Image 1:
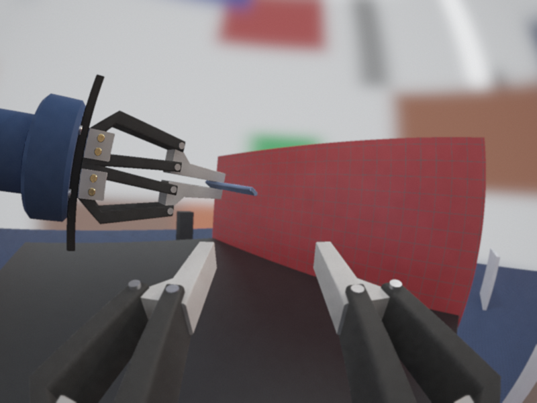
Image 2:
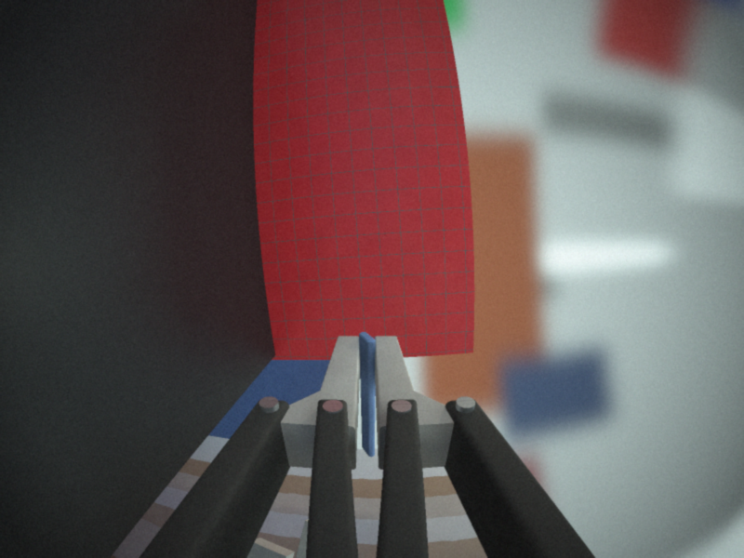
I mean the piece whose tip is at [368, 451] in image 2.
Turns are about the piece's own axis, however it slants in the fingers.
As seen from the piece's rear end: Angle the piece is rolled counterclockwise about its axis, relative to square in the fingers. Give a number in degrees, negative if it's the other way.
27.8

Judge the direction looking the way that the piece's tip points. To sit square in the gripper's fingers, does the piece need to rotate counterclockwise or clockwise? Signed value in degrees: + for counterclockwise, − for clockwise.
-27.8

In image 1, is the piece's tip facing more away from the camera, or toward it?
toward

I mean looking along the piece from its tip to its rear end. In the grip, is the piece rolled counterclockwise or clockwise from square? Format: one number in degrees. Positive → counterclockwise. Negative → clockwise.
-27.8

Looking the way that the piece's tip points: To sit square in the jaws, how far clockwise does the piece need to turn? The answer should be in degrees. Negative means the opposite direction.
27.8
